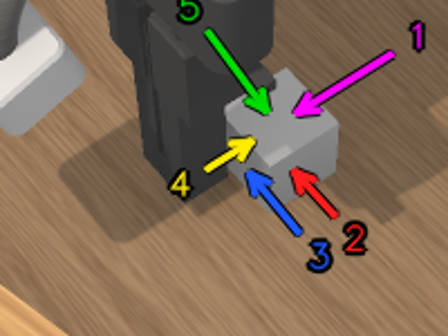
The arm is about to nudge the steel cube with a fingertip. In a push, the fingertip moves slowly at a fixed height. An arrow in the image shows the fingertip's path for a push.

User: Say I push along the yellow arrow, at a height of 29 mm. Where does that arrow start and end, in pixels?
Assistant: From (207, 168) to (251, 141)

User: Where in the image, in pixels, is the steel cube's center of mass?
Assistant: (277, 141)

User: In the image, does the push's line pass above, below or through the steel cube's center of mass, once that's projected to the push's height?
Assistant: Through it

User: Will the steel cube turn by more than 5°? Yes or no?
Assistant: No
